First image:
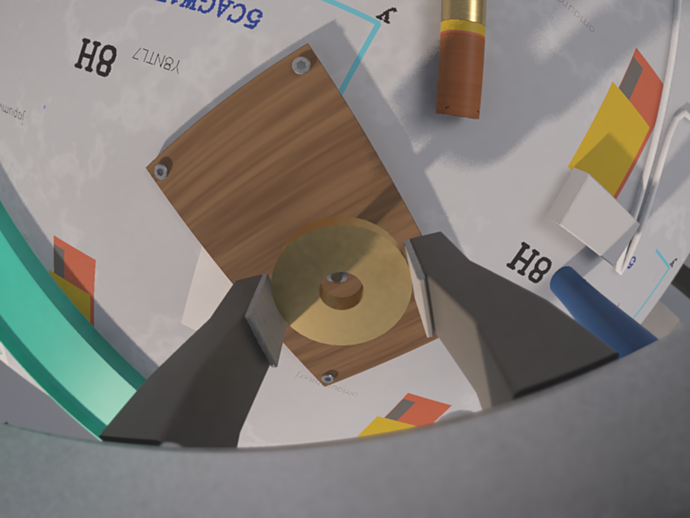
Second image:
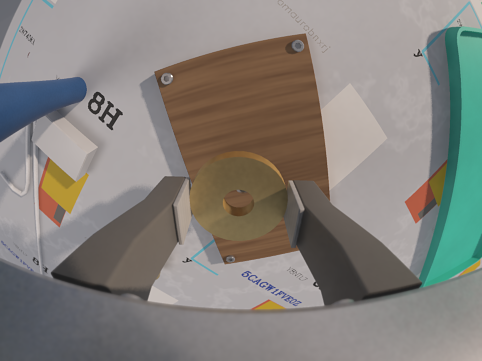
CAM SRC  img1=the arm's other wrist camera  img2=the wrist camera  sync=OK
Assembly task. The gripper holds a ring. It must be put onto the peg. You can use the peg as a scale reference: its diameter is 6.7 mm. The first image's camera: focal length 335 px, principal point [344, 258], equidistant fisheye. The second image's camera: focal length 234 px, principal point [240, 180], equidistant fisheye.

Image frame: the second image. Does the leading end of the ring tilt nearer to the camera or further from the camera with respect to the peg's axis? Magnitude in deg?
0°
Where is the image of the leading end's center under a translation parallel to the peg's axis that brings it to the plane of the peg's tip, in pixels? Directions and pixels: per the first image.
[341, 272]
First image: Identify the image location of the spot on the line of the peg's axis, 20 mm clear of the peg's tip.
[334, 317]
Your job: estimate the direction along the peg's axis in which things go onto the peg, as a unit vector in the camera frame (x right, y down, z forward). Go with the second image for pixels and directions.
[0.00, -0.44, 0.90]
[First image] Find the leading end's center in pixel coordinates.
[341, 279]
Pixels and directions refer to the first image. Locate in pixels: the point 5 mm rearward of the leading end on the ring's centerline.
[341, 288]
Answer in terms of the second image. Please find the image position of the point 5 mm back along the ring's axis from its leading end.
[238, 201]
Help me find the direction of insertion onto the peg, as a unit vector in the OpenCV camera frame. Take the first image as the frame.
[0.00, -0.45, 0.89]
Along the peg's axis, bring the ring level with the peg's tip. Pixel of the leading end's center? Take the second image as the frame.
[238, 190]
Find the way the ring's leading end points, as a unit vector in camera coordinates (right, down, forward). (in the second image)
[0.00, -0.45, 0.90]
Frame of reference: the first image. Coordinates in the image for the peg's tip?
[336, 277]
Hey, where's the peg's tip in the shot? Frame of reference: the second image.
[243, 188]
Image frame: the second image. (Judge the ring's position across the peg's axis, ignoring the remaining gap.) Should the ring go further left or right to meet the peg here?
right
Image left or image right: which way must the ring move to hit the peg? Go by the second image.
Image right
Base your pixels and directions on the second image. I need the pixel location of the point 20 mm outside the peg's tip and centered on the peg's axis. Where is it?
[243, 215]
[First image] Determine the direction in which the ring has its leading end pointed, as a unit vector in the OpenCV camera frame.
[0.00, -0.45, 0.90]
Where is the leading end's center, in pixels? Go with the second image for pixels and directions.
[238, 195]
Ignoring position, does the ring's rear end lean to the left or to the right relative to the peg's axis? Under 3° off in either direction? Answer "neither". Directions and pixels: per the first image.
neither
